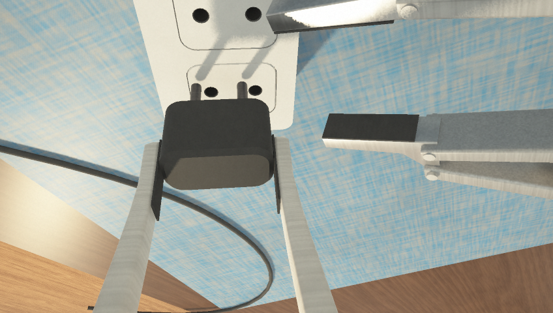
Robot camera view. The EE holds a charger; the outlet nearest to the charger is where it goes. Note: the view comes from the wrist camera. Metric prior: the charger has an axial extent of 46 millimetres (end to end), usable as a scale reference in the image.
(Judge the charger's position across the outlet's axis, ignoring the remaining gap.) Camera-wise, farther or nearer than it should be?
Nearer
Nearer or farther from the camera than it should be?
nearer
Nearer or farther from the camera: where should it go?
farther
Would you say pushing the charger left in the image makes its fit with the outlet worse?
Yes
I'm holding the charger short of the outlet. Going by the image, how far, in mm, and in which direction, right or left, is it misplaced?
6.0 mm, left
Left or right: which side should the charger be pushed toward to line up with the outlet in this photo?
right
